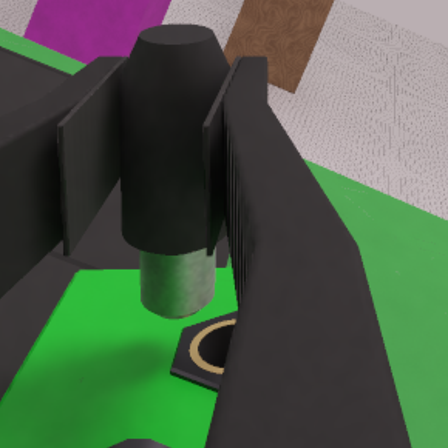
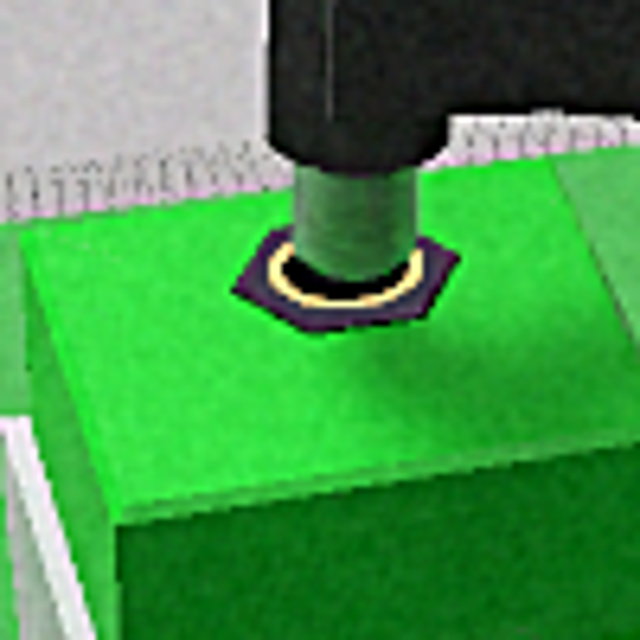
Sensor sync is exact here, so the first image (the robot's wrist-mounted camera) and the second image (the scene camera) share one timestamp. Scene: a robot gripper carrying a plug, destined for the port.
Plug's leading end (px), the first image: (178, 303)
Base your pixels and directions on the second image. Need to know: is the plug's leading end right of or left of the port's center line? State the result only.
Right
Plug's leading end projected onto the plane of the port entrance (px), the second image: (354, 319)
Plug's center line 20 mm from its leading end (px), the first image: (177, 190)
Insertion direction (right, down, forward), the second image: [-0.08, 0.89, 0.45]
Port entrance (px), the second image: (346, 267)
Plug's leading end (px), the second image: (353, 258)
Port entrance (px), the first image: (235, 345)
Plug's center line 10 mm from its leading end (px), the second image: (356, 167)
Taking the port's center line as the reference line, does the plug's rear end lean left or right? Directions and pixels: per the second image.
Right
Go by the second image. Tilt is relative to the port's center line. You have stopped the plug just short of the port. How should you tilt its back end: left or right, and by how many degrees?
Left, 3.4°
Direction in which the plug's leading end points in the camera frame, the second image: [-0.13, 0.91, 0.40]
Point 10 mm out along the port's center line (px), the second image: (343, 180)
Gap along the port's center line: 7 mm
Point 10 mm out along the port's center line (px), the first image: (234, 287)
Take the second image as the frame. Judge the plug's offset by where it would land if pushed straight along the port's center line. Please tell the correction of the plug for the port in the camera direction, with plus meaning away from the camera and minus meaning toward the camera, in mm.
+10 mm
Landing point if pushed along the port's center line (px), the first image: (179, 342)
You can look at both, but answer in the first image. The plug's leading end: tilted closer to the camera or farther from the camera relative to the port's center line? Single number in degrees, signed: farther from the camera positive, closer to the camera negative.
4.0
